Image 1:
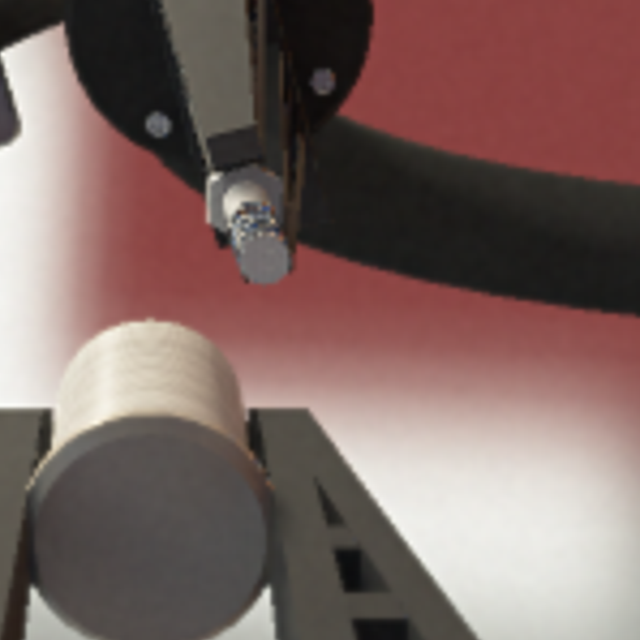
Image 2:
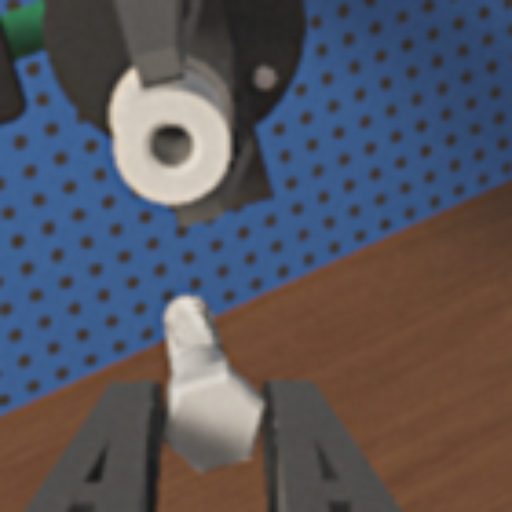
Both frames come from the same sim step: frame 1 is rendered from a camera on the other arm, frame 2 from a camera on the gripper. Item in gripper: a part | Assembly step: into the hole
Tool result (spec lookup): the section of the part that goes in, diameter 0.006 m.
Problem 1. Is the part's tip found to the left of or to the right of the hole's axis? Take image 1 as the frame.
right

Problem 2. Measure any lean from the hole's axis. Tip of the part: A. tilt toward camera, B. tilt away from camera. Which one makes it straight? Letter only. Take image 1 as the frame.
B

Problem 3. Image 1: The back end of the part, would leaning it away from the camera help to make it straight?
No
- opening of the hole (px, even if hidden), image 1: (150, 408)
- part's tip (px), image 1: (264, 259)
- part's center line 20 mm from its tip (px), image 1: (251, 220)
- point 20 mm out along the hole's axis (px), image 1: (150, 332)
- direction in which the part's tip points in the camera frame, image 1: [0.01, 0.17, -0.99]
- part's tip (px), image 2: (189, 319)
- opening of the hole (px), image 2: (172, 147)
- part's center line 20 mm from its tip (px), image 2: (202, 375)
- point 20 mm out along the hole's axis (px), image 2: (172, 180)
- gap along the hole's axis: 38.9 mm
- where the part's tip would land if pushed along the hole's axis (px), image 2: (185, 231)
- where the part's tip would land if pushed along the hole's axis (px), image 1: (293, 391)

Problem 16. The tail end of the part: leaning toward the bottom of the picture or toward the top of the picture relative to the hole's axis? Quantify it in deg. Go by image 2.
1.7 deg up

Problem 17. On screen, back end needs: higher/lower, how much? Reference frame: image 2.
Lower, 1.7°
